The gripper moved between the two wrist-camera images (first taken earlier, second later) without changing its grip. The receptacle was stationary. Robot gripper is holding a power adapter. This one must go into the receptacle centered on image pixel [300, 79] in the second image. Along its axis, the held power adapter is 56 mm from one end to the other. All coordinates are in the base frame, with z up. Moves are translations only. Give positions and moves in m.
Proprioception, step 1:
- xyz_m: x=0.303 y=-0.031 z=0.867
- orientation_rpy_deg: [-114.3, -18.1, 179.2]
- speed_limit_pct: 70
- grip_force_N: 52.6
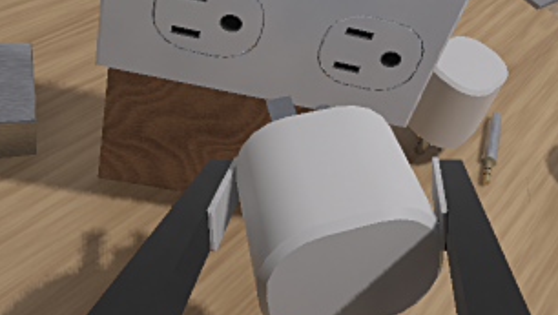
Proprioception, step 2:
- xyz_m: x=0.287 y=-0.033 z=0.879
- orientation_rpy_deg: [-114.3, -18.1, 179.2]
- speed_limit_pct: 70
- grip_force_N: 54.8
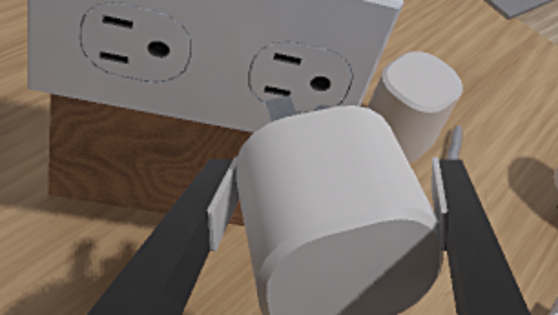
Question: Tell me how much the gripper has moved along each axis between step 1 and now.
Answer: x=-0.016 y=-0.002 z=0.012
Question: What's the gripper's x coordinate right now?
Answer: 0.287 m
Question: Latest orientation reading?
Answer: [-114.3, -18.1, 179.2]
